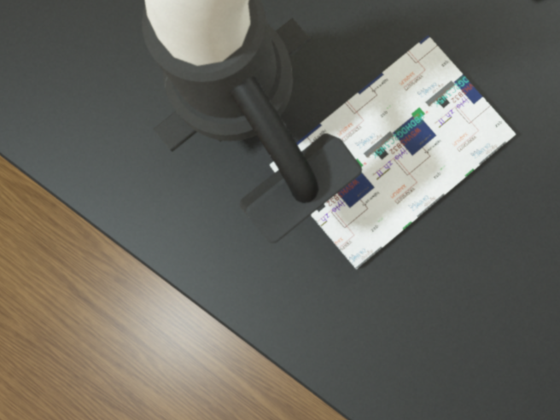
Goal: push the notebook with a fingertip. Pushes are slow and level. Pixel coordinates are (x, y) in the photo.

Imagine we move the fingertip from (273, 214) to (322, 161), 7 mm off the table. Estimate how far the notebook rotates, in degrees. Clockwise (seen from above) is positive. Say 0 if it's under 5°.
9
